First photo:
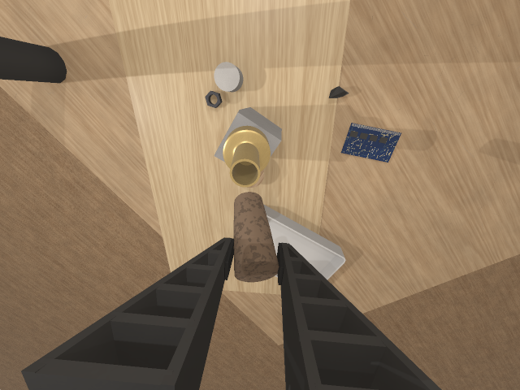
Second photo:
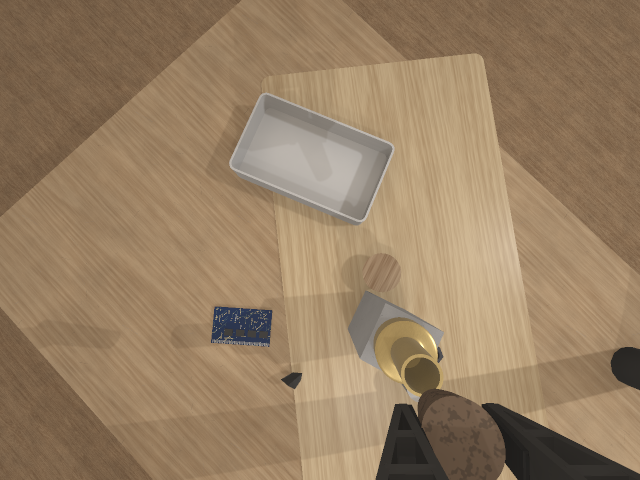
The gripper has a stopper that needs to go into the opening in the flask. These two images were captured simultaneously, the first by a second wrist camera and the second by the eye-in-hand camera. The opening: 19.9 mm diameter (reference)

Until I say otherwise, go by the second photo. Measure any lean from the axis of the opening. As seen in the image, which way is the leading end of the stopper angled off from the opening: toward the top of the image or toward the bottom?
bottom
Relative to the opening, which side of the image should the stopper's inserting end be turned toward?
Left
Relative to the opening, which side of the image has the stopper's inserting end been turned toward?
Right
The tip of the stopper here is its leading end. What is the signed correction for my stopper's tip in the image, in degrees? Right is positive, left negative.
-8°
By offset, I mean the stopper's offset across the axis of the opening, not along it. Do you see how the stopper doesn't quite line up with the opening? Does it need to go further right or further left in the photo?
It needs to go further right.
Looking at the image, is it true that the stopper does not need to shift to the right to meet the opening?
No
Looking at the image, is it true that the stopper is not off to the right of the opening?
Yes
